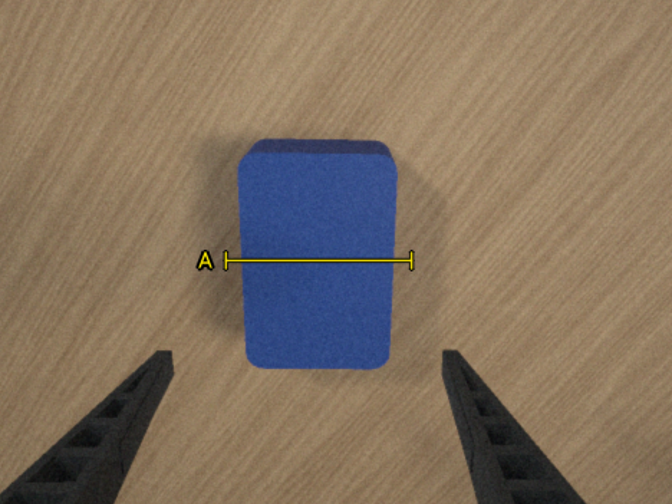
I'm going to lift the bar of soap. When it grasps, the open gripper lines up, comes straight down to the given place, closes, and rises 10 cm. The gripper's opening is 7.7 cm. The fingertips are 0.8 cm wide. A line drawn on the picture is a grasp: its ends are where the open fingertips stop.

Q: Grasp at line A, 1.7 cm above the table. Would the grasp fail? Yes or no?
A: No
